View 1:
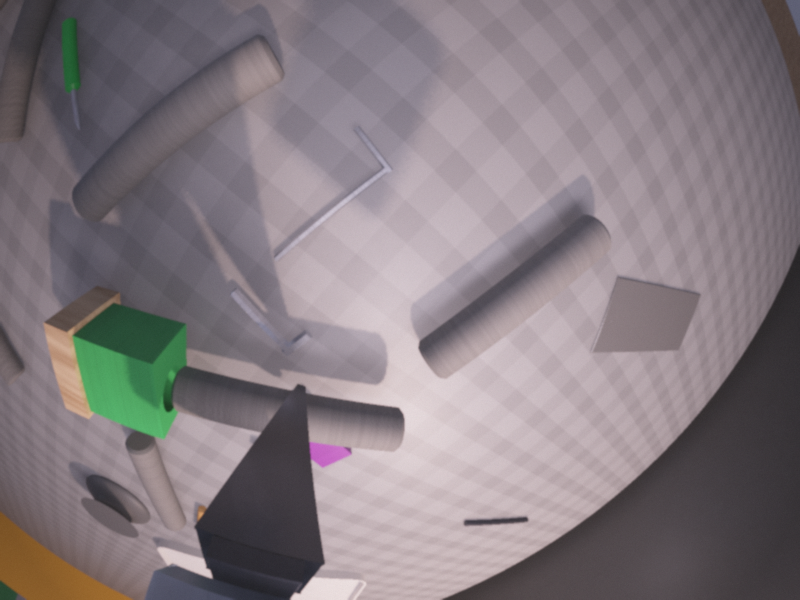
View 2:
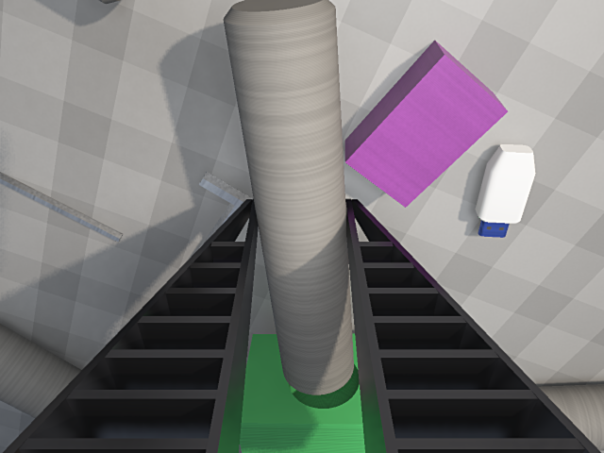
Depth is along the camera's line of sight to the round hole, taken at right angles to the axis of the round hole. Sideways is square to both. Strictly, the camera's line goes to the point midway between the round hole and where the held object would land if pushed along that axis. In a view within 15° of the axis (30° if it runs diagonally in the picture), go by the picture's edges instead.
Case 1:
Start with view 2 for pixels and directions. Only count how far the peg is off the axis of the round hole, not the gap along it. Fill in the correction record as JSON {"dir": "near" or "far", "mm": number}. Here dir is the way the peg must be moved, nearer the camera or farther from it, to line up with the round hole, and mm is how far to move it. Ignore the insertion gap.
{"dir": "near", "mm": 1.0}
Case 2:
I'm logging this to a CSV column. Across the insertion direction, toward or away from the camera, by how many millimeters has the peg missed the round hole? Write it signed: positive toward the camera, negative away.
-1.0
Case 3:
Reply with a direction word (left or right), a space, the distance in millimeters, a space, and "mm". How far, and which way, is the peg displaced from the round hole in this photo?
left 1.5 mm
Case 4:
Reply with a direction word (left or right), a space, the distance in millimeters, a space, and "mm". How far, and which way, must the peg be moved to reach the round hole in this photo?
right 1.5 mm
